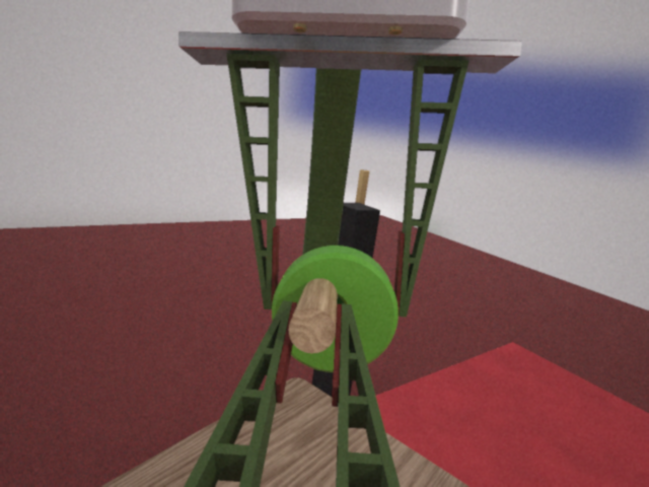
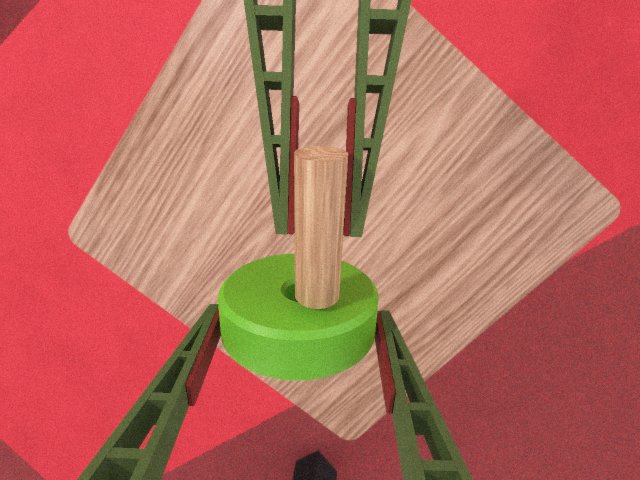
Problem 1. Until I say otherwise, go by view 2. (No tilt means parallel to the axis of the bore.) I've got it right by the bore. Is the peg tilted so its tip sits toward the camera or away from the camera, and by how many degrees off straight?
Tip away from the camera, 5.3°

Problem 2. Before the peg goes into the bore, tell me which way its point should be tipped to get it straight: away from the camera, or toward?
Toward

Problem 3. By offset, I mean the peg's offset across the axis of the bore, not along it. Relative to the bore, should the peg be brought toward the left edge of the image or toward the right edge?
It should be brought toward the left edge.

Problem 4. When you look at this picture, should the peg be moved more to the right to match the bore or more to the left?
left

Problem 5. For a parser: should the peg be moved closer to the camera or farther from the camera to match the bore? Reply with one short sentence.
It should be moved farther from the camera.

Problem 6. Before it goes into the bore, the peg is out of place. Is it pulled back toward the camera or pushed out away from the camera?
Pulled back

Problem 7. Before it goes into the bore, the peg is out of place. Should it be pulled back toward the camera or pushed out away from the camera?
Pushed out
